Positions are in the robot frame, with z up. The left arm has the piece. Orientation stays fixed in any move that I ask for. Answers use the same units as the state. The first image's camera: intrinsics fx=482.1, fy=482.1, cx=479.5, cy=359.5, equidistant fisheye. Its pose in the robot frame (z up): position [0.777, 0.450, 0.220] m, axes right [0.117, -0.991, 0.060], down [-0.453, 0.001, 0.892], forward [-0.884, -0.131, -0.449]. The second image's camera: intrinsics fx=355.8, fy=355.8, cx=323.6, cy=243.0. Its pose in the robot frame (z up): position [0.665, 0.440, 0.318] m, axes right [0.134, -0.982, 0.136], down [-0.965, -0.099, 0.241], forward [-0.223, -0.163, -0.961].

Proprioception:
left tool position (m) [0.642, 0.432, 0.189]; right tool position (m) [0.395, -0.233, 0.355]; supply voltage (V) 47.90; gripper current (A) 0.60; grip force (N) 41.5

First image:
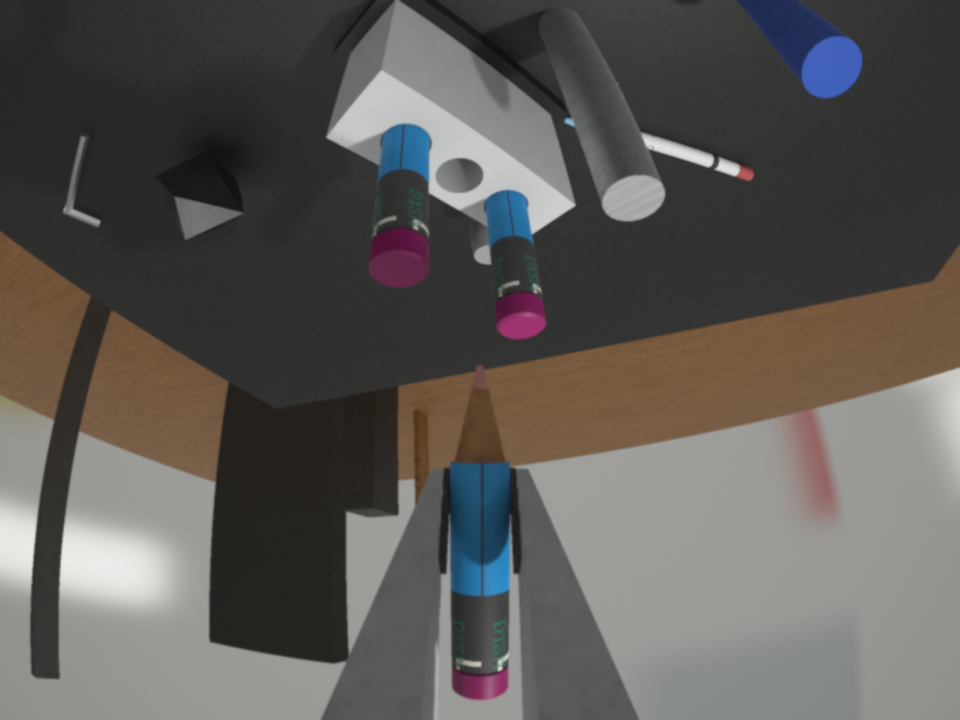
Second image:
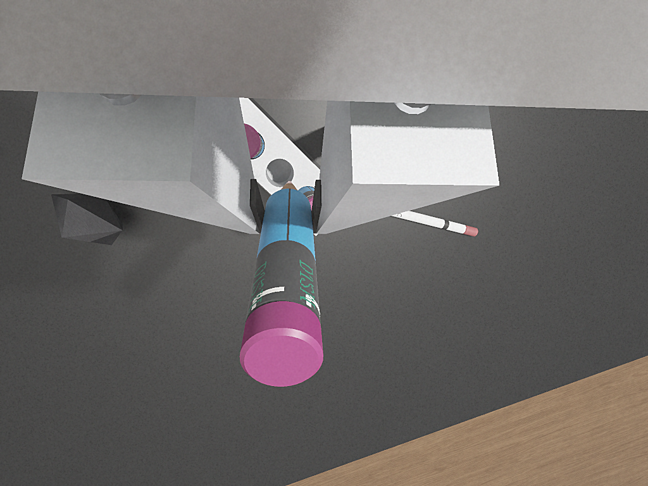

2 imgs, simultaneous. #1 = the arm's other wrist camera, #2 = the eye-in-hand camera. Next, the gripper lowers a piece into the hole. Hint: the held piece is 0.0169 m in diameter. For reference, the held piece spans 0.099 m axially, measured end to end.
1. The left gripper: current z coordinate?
0.189 m

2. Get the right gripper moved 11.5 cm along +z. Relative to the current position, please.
[0.000, 0.000, 0.115]

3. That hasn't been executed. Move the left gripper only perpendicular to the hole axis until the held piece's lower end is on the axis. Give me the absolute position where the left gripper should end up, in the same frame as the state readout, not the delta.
[0.642, 0.435, 0.189]
